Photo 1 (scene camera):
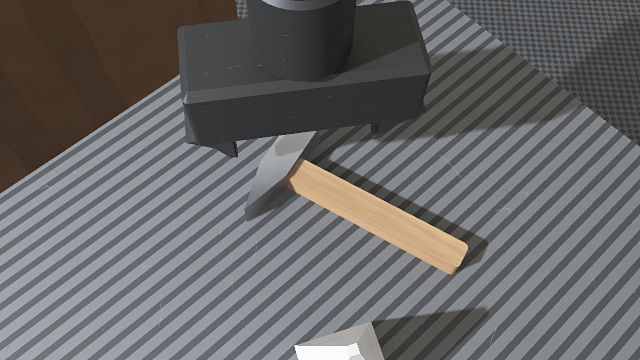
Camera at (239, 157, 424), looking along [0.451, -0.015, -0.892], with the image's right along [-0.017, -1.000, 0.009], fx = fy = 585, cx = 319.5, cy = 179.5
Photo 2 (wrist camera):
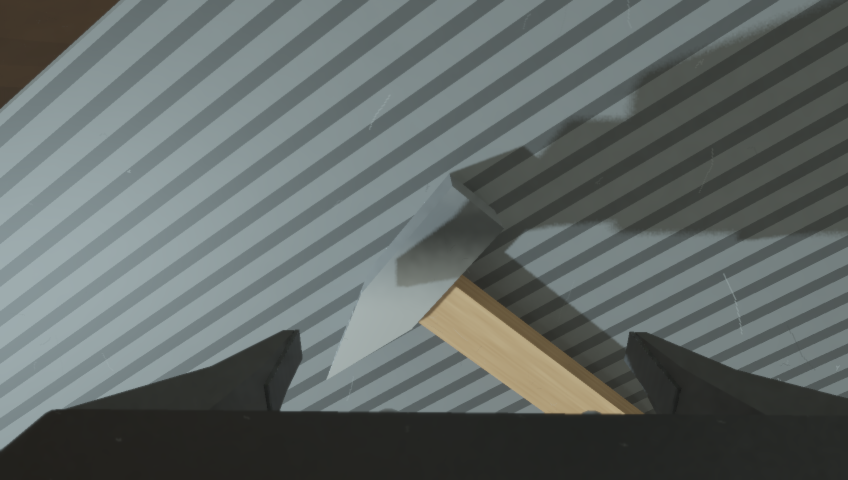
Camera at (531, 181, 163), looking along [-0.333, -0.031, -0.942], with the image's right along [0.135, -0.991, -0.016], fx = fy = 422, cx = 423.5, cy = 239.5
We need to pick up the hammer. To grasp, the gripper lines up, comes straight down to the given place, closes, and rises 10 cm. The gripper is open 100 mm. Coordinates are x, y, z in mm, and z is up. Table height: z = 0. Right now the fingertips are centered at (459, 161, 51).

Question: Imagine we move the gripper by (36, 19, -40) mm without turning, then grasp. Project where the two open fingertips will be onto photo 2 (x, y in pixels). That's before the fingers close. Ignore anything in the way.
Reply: (284, 192) and (556, 193)

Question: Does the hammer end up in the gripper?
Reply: No.

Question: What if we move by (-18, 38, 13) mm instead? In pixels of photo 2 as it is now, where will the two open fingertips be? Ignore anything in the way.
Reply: (157, 403) and (499, 406)

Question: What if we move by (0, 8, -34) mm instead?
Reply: (305, 290) and (566, 291)

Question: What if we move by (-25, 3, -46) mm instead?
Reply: (322, 332) and (555, 334)
